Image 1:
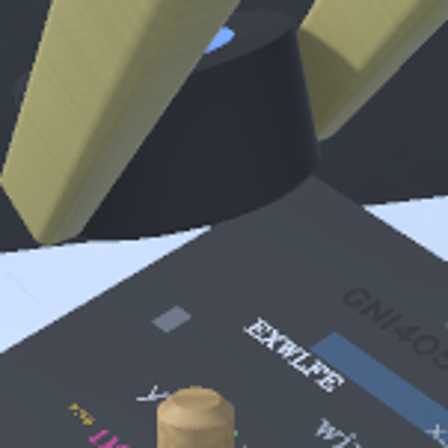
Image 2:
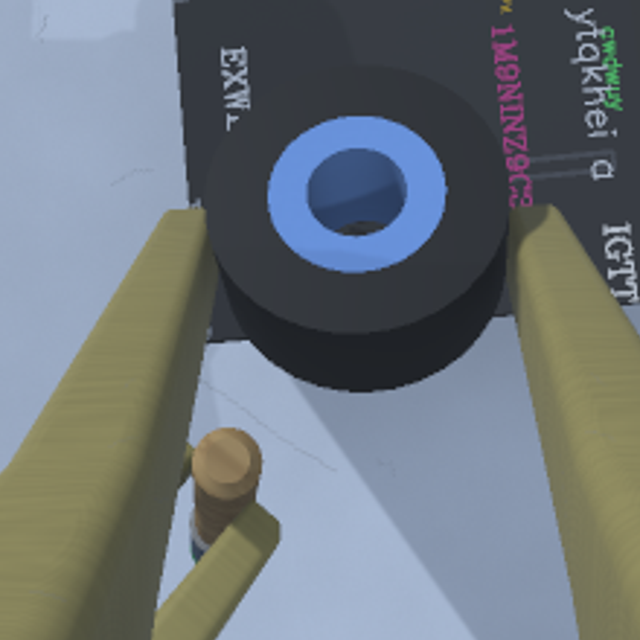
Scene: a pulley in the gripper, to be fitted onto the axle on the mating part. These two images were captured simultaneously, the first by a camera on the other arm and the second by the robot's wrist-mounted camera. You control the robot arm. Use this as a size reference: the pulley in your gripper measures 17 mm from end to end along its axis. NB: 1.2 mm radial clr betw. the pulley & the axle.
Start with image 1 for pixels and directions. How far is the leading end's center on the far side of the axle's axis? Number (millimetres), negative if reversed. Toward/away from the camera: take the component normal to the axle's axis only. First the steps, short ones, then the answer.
Leading end at (185, 191), axle at (196, 398)
Gap along the axis ≈ 14.9 mm
Pushed straight on, it lands at (185, 305)
Its miss has a component of 92.2 px away from the camera
Scale that way ≈ 3.57 px/mm
Offset = 92.2 / 3.57 = 25.8 mm
Answer: +25.8
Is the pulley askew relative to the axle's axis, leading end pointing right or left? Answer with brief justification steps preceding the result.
Leading end at (185, 191)
10 mm back along its center line: (166, 110)
If it were straight, that would be at (185, 109)
The difference has a component of 19.2 px left
At about 8.53 px/mm, that's 19.2 / 8.53 = 2.3 mm
Its rear end leans asin(2.3 / 10) = 13° that way, so its leading end points right
Answer: right
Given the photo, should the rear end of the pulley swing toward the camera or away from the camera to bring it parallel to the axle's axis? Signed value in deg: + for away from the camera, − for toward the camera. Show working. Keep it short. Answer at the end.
If it were straight, the pulley would be seen about 71° from end-on
It's seen about 74° from end-on
Its rear end leans 74 - 71 = 3° away from the camera, so its leading end points toward the camera
Answer: -3
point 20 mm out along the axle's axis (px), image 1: (196, 225)
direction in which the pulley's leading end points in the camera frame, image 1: [0.22, 0.88, 0.42]
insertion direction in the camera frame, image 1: [0.00, 0.89, 0.46]
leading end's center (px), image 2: (365, 261)
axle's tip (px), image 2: (227, 460)
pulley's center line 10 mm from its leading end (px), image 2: (360, 221)
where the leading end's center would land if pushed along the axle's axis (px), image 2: (353, 295)
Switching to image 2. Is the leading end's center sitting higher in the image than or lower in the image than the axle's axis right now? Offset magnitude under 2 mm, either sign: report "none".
higher
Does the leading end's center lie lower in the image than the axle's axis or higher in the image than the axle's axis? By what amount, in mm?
higher, 21.0 mm
